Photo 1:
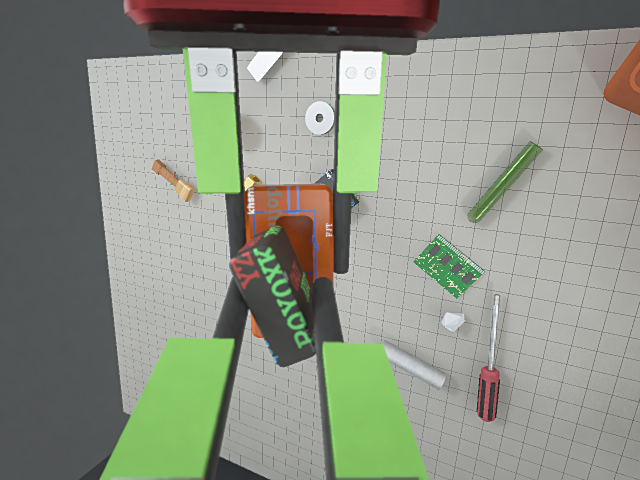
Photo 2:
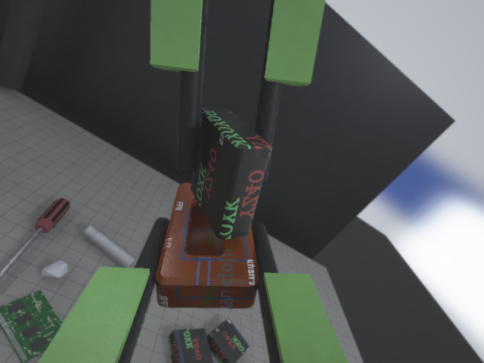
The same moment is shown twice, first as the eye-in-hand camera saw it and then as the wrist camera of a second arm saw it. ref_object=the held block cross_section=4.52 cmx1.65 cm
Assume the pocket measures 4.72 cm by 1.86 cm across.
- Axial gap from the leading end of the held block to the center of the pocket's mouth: 6 mm
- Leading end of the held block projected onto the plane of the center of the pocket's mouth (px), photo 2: [216, 219]
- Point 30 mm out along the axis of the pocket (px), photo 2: [209, 170]
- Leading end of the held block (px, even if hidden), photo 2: [217, 209]
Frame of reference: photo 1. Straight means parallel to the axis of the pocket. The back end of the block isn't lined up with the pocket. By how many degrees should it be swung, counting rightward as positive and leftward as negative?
+5°
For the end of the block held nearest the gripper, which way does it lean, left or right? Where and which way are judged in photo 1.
left
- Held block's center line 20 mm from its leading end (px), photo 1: [281, 286]
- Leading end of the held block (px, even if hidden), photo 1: [285, 272]
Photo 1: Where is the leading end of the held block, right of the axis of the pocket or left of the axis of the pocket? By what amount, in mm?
5 mm left
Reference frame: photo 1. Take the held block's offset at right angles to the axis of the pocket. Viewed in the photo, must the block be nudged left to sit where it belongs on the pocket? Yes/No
No
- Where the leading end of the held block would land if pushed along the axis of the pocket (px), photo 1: [285, 269]
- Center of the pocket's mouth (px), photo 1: [295, 263]
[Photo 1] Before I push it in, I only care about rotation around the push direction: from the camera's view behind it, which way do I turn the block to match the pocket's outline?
Clockwise
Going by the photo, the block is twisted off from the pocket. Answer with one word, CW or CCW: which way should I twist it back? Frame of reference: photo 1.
CW
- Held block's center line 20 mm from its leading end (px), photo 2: [223, 175]
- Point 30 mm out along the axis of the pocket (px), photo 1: [296, 282]
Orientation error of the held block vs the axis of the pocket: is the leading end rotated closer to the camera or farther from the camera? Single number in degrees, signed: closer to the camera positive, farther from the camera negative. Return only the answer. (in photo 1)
0
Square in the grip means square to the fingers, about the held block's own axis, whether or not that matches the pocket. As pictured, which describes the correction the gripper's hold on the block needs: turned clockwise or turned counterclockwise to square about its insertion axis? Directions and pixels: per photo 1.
It needs to be turned clockwise.
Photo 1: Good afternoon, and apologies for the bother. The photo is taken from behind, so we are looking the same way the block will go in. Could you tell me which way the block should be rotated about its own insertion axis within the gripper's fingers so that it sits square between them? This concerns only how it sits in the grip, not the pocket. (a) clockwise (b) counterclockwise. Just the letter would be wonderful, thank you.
a
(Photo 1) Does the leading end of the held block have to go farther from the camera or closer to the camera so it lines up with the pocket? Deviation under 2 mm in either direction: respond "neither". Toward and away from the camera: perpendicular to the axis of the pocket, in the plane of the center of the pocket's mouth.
Closer
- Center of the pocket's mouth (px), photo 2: [206, 222]
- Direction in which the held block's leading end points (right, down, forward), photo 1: [0.00, -0.20, 0.98]
